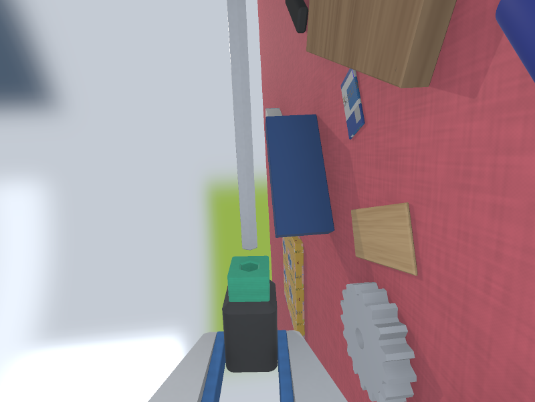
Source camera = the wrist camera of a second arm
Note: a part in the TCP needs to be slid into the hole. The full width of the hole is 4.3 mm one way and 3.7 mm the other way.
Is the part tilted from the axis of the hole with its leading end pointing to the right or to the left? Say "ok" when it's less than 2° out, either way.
ok

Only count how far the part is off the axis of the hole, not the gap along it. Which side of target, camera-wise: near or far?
Far.

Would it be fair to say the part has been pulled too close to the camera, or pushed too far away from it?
pushed

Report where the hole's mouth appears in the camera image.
[249, 265]

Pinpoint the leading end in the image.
[249, 247]

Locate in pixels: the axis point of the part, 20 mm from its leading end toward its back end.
[244, 158]

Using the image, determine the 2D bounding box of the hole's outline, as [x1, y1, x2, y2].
[240, 261, 258, 270]

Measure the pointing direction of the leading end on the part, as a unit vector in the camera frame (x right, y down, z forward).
[0.04, 0.97, 0.23]

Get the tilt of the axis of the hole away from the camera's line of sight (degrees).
61

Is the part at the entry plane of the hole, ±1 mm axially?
No

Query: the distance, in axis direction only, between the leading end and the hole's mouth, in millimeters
3.2

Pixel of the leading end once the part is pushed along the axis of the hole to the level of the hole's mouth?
[250, 260]

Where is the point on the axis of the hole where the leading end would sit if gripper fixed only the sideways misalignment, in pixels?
[249, 252]

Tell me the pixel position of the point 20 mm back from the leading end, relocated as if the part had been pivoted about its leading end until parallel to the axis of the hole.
[246, 158]
